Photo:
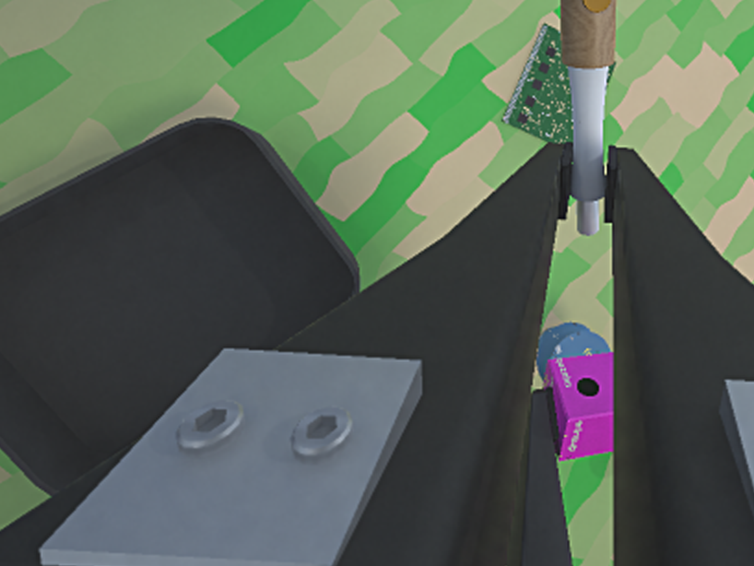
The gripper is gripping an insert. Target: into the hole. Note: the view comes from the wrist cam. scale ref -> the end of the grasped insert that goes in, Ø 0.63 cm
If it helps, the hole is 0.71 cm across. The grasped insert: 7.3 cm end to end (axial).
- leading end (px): (587, 229)
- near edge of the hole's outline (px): (586, 396)
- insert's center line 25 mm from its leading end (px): (588, 149)
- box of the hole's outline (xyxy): [576, 377, 599, 396]
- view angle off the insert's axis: 54°
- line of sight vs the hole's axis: 45°
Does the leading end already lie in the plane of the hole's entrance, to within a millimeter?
no
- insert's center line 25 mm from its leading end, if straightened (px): (604, 147)
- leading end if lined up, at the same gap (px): (622, 239)
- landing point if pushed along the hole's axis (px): (557, 376)
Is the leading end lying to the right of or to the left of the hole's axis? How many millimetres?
10 mm left
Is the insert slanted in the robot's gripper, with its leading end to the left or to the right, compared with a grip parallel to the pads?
right
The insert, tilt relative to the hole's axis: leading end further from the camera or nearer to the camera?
further
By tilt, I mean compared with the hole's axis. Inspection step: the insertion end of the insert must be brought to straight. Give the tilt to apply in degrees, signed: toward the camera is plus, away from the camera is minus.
6°
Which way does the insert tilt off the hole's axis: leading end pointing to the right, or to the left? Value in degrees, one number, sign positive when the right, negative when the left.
9
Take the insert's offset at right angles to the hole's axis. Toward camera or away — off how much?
1 mm away from the camera.
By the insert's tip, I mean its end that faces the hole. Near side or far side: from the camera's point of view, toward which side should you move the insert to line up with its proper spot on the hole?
Near side
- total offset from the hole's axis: 10 mm
